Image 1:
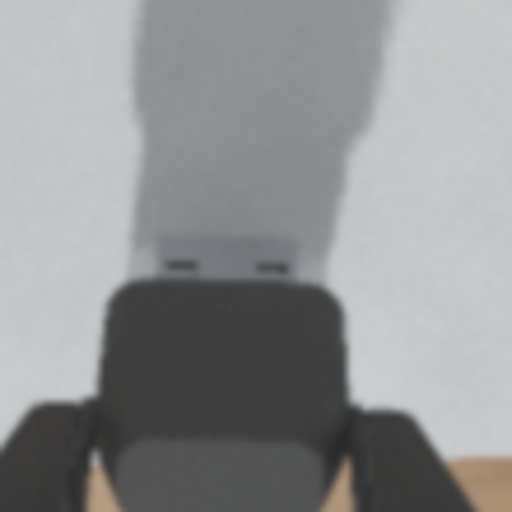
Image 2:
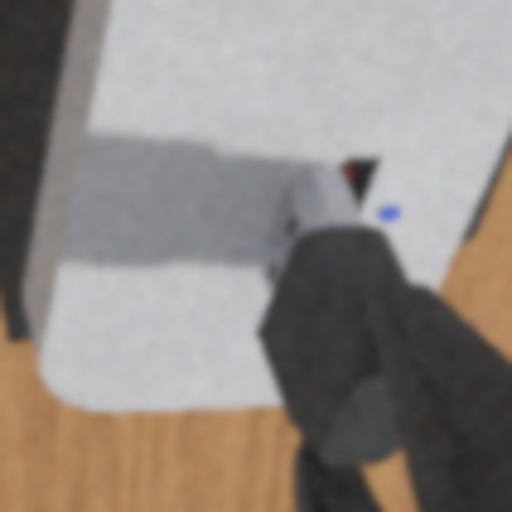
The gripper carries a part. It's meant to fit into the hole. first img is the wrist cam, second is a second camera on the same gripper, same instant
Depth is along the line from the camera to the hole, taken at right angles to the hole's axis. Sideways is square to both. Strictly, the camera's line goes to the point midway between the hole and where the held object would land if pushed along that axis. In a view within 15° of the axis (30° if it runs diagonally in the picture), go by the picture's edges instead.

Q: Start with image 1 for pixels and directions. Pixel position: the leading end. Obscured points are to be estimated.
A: (227, 262)
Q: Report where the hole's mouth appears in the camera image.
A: (231, 308)
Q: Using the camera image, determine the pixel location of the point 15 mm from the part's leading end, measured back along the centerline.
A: (223, 381)
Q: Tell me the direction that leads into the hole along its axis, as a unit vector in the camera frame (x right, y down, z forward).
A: [-0.01, -0.52, 0.85]
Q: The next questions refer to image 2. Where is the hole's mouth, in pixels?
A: (334, 214)
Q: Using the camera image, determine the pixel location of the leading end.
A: (292, 221)
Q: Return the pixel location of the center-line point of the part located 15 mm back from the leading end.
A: (337, 329)
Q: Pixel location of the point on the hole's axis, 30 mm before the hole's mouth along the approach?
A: (437, 445)
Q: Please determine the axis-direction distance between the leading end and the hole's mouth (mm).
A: 0.5
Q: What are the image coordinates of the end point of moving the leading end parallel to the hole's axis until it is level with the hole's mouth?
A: (291, 218)
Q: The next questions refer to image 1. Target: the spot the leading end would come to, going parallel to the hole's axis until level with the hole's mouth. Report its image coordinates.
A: (227, 259)
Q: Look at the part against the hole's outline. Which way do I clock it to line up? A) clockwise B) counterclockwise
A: B
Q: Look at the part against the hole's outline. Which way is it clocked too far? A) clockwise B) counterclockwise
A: A
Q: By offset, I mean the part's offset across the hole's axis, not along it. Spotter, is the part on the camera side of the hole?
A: Yes
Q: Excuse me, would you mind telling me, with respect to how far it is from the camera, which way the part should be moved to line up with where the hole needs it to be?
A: Farther from the camera
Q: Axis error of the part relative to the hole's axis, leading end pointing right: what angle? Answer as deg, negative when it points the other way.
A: 0
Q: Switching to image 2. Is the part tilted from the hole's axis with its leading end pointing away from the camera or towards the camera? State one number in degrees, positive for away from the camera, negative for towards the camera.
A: 0
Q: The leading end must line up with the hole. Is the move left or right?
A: right
